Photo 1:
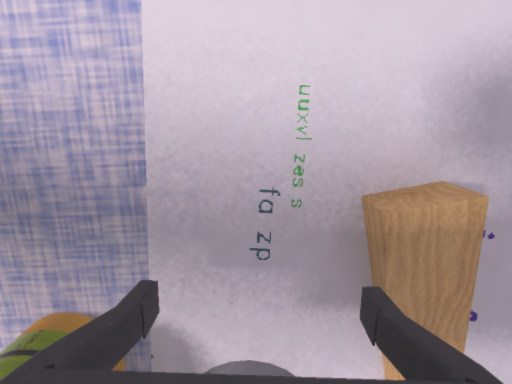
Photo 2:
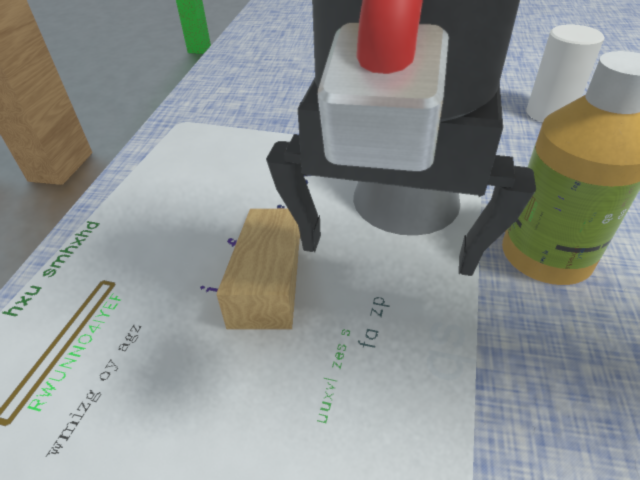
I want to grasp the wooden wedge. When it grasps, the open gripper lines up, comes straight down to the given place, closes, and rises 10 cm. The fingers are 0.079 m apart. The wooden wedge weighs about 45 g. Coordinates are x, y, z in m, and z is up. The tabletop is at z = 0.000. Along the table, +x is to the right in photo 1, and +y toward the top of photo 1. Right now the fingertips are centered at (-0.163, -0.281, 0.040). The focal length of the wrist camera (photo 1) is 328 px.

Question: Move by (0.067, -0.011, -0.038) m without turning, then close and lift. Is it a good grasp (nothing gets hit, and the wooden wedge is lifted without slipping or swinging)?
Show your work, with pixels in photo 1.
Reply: Open fingertips: (313, 278) and (470, 282)
Their height above the table: 0.002 m
Way in: clear.
The fingers overlap it by 0.020 m from their tips.
Width at the pads: 0.040 m
Once gripped, the pads press on it about 5° from head-on.
Weight: about 45 g
Center of mass: (419, 271), 0.010 m horizontally from the middle of where it's gripped
The pads can hold that.
Answer: Yes.
